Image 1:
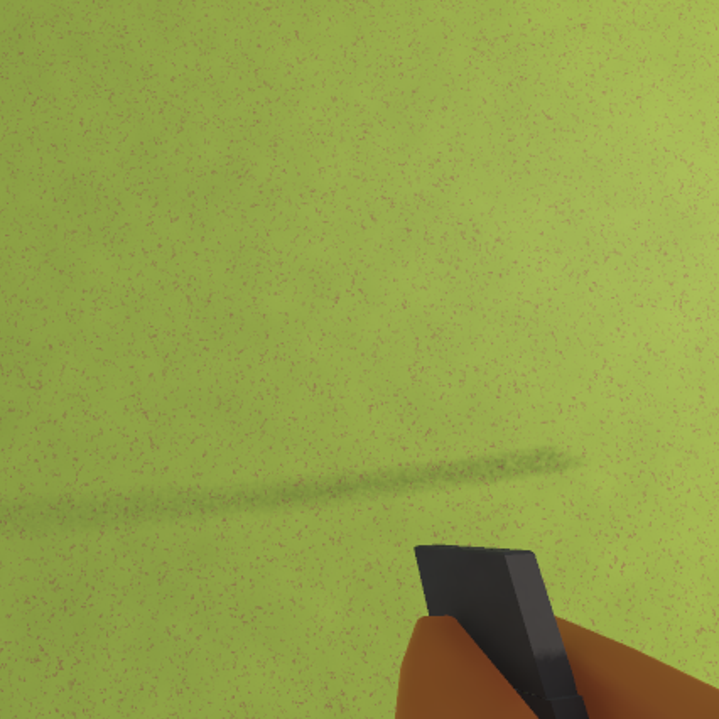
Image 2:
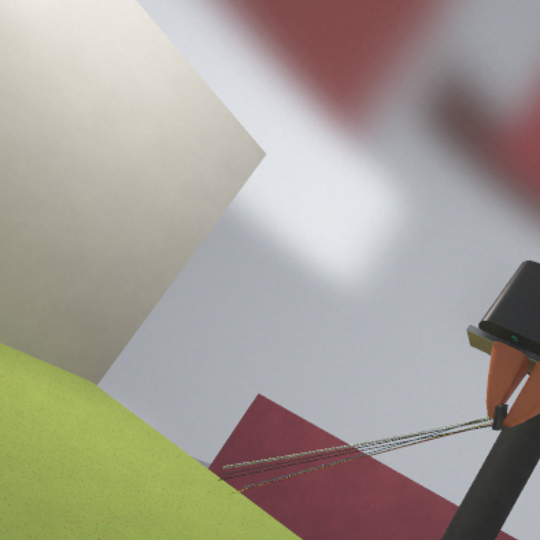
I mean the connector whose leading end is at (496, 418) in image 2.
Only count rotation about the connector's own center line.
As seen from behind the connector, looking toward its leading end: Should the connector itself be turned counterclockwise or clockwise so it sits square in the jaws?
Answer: Counterclockwise

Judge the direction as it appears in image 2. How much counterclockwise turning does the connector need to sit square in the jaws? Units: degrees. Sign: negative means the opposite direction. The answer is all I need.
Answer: -15

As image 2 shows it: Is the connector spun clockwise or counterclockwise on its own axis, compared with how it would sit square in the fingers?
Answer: Counterclockwise

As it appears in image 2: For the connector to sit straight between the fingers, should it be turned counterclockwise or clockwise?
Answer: Clockwise
